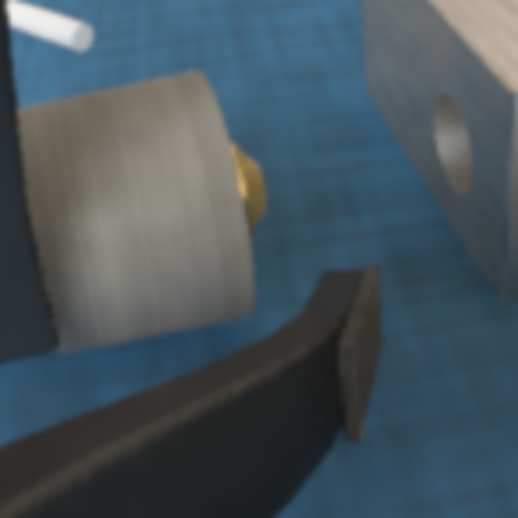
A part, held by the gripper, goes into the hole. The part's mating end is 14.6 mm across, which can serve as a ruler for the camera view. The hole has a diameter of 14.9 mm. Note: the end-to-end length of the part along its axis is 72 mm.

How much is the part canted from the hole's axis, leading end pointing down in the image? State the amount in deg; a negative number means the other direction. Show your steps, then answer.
Leading end at (260, 185)
20 mm back along its center line: (117, 215)
If it were straight, that would be at (117, 215)
The difference has a component of 0.0 px up in the image
At about 7.44 px/mm, that's 0.0 / 7.44 = 0.0 mm
Its back end leans asin(0.0 / 20) = 0° that way
Answer: 0
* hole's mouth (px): (453, 144)
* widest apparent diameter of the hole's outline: 103 px
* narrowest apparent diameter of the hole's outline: 32 px
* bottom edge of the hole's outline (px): (463, 195)
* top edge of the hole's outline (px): (442, 94)
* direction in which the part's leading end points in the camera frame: [0.92, -0.19, 0.35]

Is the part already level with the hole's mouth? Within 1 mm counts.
no
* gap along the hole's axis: 28.5 mm
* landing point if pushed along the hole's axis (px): (453, 145)
